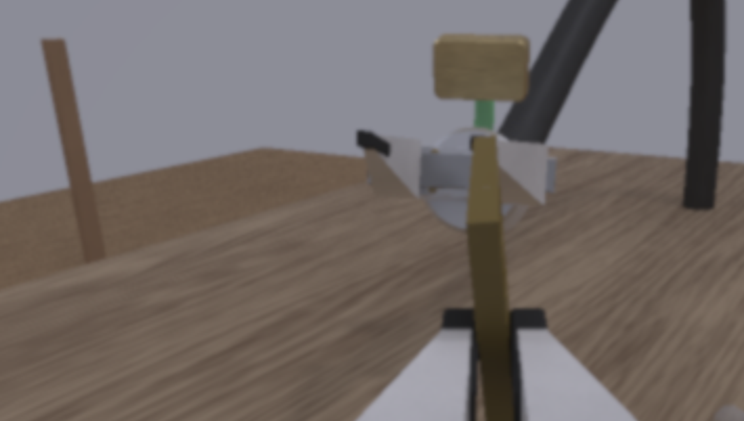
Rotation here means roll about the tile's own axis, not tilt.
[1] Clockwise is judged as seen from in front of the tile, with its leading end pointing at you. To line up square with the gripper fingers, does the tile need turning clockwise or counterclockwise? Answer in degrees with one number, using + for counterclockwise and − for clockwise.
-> 5
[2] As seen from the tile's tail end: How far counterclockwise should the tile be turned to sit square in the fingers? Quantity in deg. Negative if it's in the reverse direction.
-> -5
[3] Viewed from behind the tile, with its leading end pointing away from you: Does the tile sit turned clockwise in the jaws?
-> No
